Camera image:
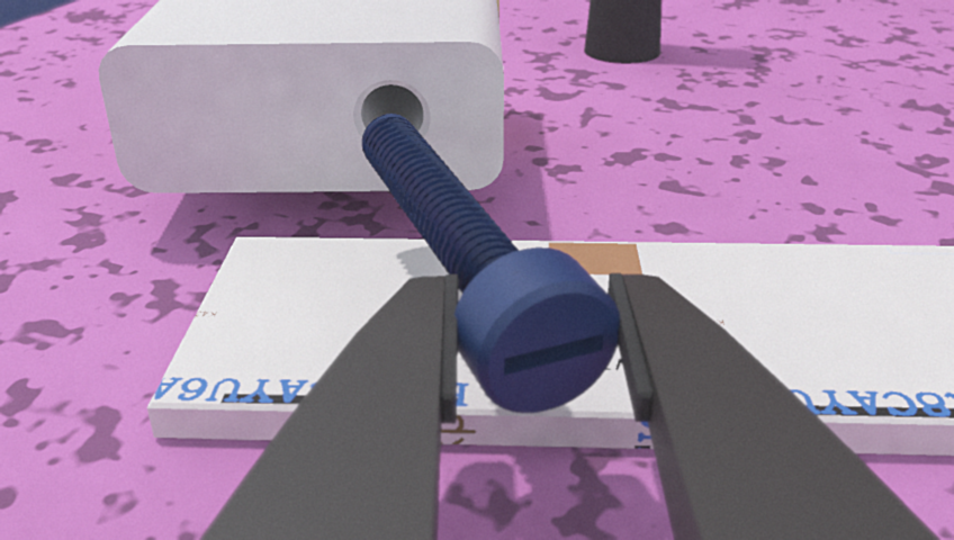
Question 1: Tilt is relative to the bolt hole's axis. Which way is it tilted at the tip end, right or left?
left
